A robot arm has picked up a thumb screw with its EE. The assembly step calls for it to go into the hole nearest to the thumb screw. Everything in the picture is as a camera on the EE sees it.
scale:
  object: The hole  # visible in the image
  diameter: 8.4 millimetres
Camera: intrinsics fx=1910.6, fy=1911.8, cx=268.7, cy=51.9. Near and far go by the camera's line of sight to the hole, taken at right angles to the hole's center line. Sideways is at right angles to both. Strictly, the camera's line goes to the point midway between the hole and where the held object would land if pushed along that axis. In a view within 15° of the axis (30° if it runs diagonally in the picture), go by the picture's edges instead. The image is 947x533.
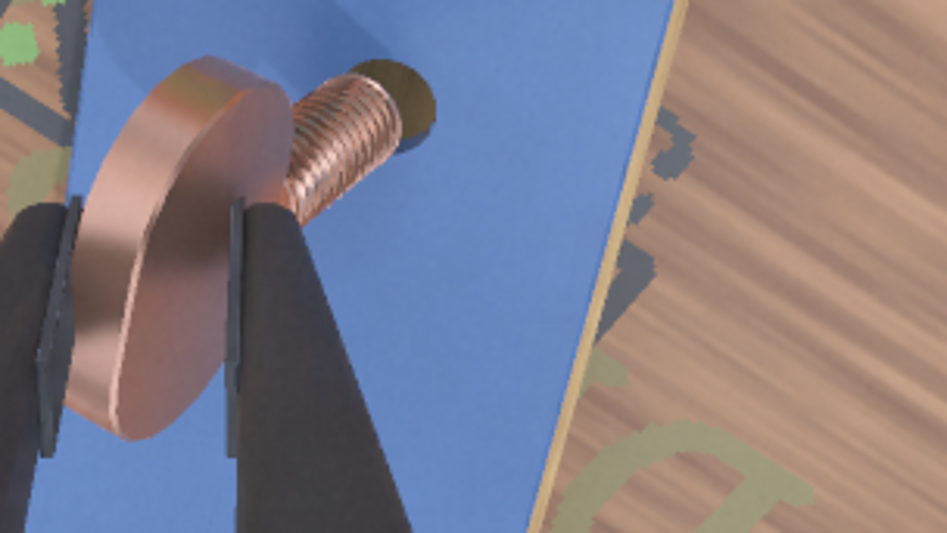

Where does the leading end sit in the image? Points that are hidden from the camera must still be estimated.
(359, 117)
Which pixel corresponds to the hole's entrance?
(384, 107)
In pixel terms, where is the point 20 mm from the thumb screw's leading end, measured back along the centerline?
(225, 217)
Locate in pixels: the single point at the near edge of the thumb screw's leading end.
(375, 79)
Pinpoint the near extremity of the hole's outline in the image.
(404, 63)
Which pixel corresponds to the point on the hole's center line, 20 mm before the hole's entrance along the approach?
(335, 219)
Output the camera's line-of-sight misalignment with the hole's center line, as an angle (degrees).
26
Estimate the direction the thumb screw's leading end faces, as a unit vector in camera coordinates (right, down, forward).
[0.51, -0.33, 0.79]
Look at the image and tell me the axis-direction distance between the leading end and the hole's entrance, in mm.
3
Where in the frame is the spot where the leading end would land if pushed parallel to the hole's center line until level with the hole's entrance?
(366, 102)
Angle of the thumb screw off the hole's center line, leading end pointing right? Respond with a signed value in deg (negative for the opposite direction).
17
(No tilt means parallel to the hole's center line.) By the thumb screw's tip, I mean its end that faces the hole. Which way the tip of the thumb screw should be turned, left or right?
It should be turned to the left.
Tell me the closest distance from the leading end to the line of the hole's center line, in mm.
2
